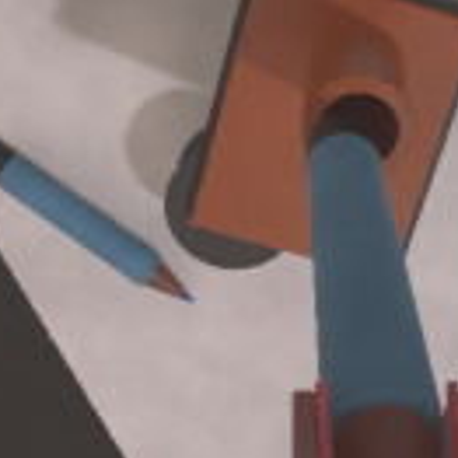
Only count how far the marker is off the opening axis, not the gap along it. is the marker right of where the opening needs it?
no

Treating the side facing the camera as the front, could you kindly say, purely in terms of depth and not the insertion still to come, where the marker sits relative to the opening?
Behind it

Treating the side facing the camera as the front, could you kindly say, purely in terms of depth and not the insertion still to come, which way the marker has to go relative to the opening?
Toward the front

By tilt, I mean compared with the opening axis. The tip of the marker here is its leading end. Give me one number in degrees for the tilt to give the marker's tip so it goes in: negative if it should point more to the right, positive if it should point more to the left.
-4°
